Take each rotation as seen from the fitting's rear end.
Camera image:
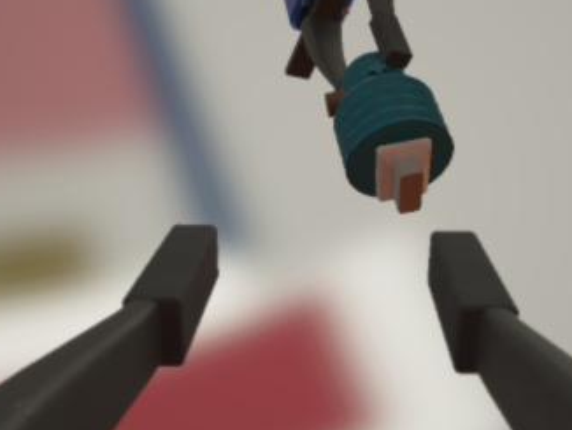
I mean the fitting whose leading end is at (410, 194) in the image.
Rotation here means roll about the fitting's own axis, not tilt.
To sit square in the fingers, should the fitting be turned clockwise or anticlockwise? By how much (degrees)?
anticlockwise, 27°
